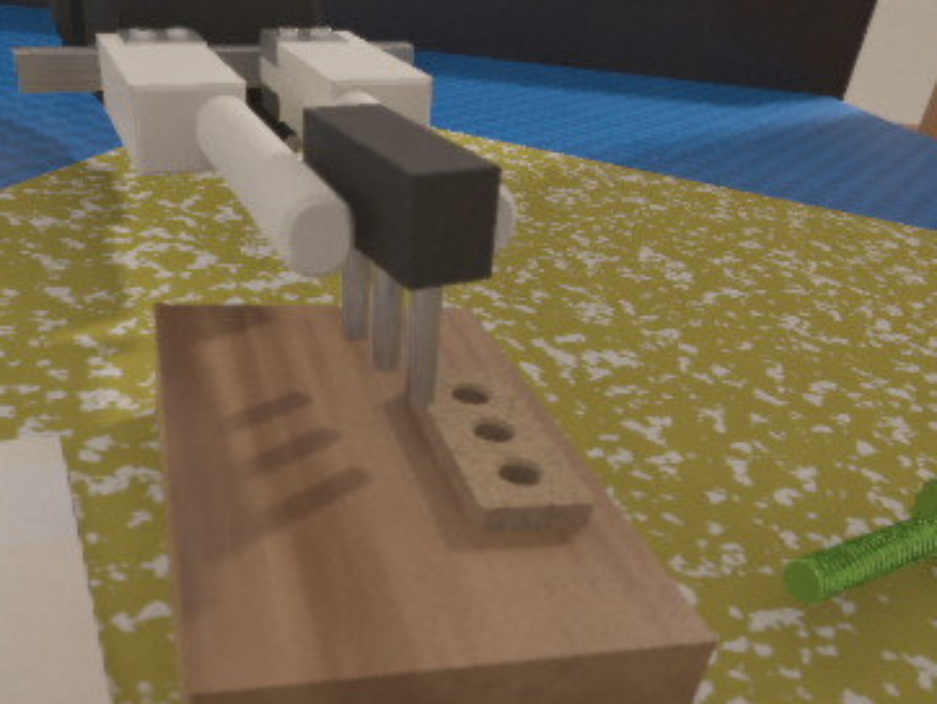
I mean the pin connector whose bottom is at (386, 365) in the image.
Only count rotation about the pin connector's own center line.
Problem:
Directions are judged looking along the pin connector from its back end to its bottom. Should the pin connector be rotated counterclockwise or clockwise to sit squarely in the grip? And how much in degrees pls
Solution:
Clockwise, 6°
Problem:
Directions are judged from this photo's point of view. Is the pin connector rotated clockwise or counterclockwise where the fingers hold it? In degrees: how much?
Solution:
Counterclockwise, 6°
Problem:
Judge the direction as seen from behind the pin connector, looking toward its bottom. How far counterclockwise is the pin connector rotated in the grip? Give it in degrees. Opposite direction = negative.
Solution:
6
